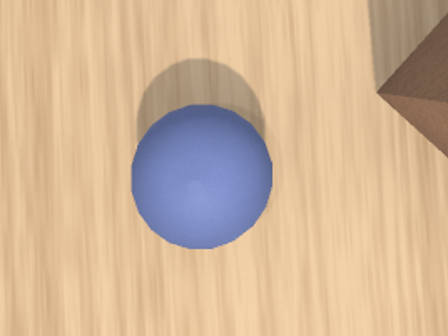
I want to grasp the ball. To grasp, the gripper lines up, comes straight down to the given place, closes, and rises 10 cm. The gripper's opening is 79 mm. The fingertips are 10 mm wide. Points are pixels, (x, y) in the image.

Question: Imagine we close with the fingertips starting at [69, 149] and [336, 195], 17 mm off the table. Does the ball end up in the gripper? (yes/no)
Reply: yes
